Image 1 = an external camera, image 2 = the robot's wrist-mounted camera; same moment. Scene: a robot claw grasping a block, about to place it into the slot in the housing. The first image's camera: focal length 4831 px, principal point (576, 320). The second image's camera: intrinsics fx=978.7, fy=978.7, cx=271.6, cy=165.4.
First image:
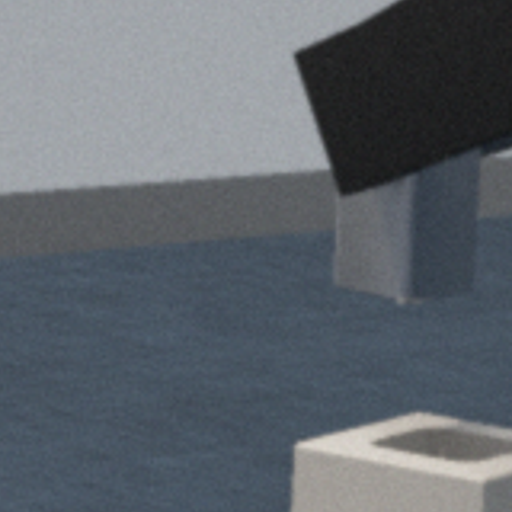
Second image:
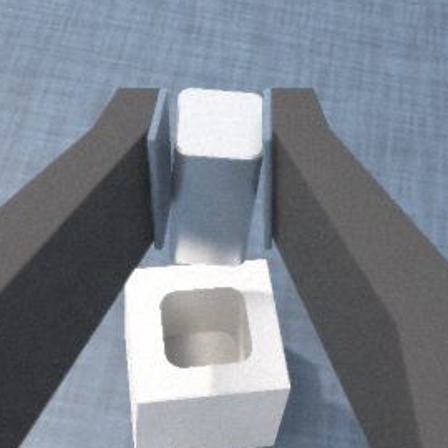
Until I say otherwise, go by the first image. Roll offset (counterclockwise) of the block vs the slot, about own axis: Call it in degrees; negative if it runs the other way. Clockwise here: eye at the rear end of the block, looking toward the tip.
-10
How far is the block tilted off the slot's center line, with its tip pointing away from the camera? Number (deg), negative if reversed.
0
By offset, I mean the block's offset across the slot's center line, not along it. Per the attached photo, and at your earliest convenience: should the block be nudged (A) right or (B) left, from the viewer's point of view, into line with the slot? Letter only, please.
A
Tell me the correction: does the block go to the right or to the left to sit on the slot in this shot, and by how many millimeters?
To the right, 7.9 millimeters
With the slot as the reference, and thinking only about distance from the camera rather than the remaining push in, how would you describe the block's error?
Further from the camera than the target
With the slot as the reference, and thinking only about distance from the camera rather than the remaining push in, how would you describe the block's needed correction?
Closer to the camera
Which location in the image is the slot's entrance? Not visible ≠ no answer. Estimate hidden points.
(450, 444)
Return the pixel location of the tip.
(403, 290)
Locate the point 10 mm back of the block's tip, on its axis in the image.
(406, 222)
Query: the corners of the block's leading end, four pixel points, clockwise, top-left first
(331, 287), (401, 278), (475, 293), (406, 303)
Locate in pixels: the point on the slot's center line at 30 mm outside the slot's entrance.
(461, 240)
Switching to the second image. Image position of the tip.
(208, 234)
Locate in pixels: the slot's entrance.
(205, 326)
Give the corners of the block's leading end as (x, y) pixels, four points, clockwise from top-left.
(174, 202), (244, 207), (243, 266), (169, 261)
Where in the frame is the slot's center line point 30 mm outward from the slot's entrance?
(215, 249)
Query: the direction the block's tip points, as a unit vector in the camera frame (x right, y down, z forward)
[-0.11, 0.62, 0.77]
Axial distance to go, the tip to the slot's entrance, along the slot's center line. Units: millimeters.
21.2 mm
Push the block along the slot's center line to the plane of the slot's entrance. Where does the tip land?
(201, 287)
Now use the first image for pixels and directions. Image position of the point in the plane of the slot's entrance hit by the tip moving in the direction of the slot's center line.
(395, 434)
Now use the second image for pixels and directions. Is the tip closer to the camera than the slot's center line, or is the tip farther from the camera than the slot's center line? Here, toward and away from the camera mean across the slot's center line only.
Farther
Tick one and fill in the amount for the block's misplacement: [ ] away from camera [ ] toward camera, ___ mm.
Away from camera, 9.5 mm
